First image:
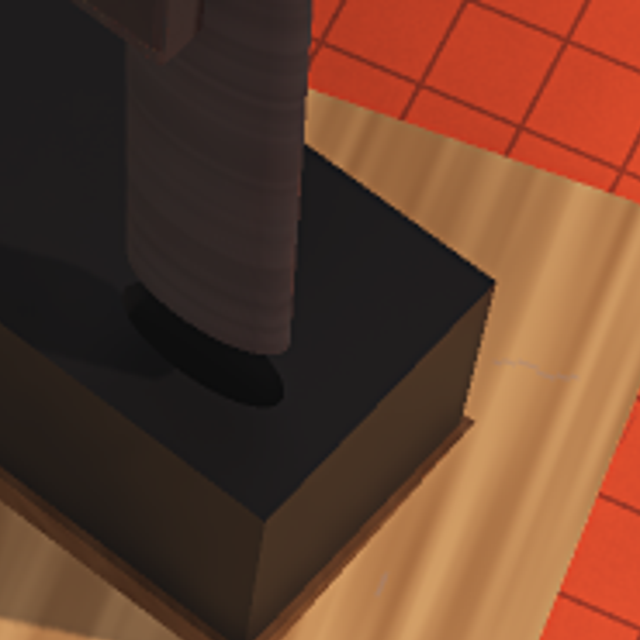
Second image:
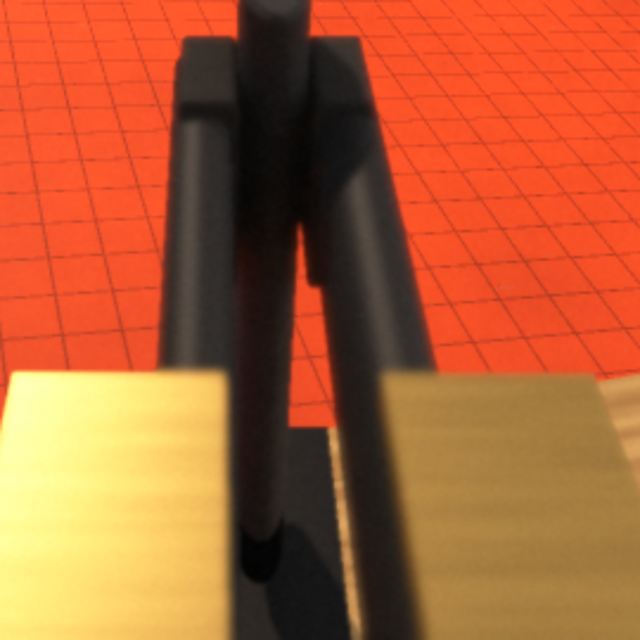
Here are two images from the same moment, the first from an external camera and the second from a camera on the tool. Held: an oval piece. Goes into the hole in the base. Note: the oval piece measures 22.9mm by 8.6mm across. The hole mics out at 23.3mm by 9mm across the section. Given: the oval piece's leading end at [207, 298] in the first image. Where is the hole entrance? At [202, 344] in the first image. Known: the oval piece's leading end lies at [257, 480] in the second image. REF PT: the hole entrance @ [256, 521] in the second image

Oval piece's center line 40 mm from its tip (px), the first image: [215, 81]
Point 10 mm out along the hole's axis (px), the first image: [208, 298]
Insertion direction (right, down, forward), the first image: [-0.07, 0.41, 0.91]
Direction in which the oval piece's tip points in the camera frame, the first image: [-0.02, 0.44, 0.90]
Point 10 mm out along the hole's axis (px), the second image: [257, 479]
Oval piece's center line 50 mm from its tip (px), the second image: [265, 242]
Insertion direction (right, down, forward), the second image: [0.00, 0.87, 0.50]
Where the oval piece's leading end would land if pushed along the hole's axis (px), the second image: [256, 522]
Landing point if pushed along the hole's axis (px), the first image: [202, 344]
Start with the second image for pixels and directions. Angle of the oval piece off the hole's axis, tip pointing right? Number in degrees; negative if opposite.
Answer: 0
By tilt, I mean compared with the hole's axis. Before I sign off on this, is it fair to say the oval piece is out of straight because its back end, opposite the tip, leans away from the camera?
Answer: No
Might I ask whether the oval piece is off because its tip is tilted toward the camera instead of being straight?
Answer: No
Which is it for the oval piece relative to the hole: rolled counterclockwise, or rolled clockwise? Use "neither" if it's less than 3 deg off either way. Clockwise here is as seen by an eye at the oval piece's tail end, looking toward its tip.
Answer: neither
